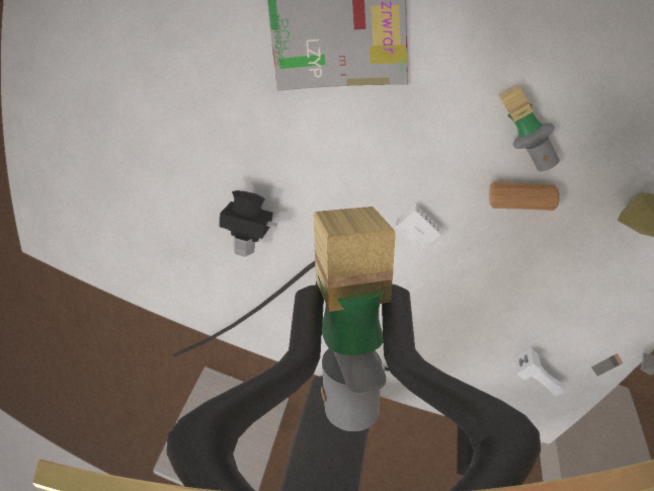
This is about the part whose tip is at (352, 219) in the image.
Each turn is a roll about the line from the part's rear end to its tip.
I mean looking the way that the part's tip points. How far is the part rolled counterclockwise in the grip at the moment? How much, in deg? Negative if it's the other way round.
-17
